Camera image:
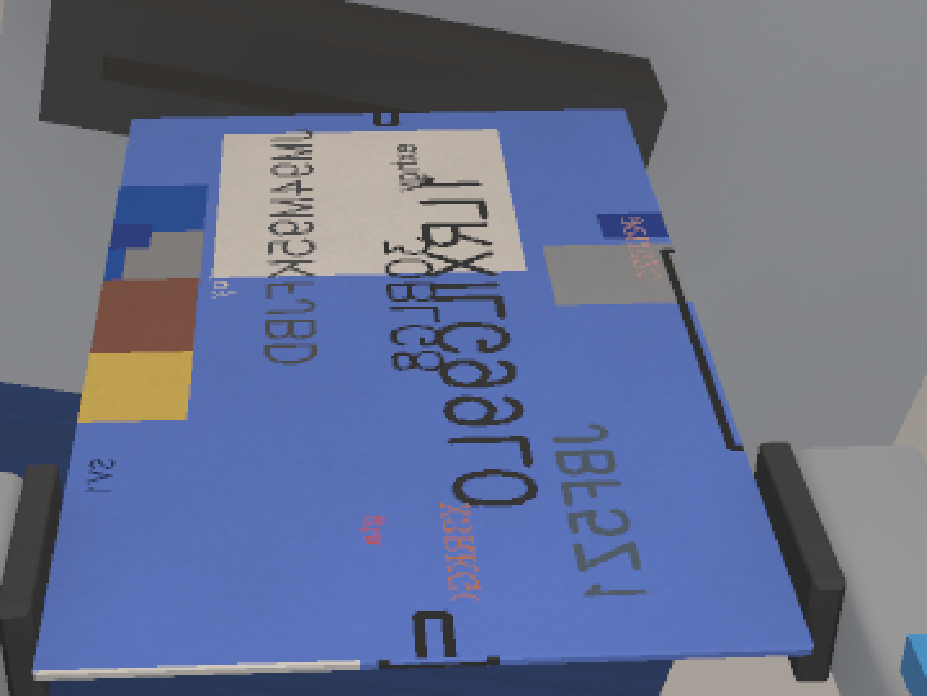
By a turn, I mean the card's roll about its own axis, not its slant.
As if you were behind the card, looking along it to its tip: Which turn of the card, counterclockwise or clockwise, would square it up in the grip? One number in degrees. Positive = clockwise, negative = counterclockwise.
0
